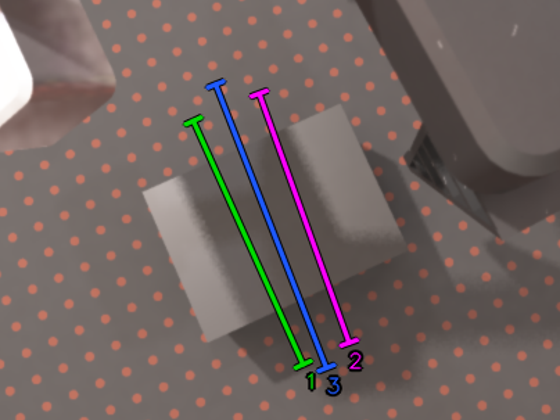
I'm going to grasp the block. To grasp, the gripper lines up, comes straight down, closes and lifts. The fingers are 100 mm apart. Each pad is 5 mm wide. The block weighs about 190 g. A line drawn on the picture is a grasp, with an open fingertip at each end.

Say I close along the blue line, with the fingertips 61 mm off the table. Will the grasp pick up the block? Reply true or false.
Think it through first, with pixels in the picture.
Open fingertips: (215, 84) and (326, 367)
Way in: clear.
Between the pads: nothing. They close 11 mm short of it.
Answer: false
